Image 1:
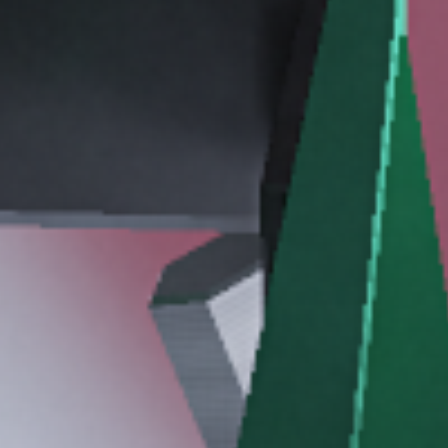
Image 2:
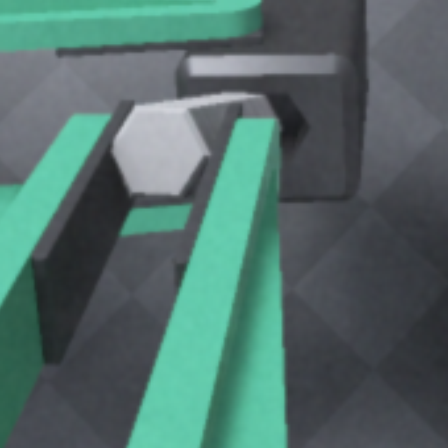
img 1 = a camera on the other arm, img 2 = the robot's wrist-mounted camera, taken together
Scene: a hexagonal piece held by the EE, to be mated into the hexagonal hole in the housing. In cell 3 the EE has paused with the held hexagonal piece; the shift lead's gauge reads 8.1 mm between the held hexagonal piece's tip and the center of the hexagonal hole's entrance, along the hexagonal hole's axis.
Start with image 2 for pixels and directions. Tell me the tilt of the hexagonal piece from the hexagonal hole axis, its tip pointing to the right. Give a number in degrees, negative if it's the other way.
+10
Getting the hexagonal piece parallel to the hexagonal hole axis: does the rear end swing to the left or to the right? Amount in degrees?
10° right
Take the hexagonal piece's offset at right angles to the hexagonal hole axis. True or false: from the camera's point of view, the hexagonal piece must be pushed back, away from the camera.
True
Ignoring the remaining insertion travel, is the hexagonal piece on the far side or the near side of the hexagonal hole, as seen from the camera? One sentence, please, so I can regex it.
It is on the near side.
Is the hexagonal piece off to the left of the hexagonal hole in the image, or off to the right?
It's off to the left.
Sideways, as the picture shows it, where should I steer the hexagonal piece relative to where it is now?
Further right
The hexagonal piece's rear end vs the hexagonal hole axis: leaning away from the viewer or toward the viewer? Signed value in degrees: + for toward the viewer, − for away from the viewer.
+19
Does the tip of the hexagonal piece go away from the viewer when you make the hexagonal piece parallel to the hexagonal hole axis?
No
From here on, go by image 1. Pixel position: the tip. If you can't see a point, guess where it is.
(215, 260)
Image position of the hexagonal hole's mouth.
(169, 149)
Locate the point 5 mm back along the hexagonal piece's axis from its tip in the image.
(237, 317)
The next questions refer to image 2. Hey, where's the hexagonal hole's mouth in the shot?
(269, 127)
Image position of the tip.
(245, 127)
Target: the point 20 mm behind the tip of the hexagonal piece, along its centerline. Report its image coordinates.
(213, 136)
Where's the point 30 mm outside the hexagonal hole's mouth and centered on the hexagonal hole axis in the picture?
(242, 218)
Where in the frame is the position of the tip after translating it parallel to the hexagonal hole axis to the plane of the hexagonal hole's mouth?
(252, 106)
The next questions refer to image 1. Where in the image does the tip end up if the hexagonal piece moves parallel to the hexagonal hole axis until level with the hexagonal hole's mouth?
(214, 165)
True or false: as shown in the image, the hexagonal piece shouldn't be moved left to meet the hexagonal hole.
False
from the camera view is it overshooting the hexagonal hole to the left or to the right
to the right
